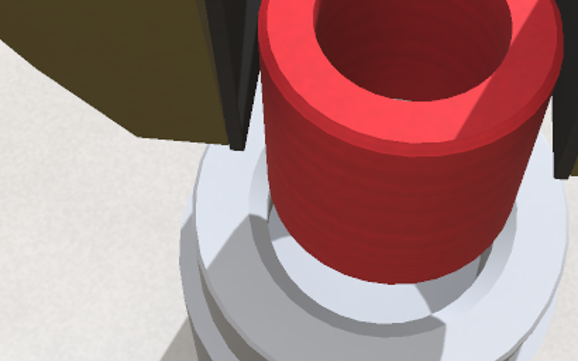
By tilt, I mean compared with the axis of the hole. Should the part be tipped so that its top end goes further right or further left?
right

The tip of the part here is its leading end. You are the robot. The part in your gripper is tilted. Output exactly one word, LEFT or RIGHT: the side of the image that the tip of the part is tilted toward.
RIGHT

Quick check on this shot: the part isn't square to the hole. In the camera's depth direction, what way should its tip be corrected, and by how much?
Away from the camera, 5°

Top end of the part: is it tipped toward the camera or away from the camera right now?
away

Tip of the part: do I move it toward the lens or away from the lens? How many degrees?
Away from the lens, 5°
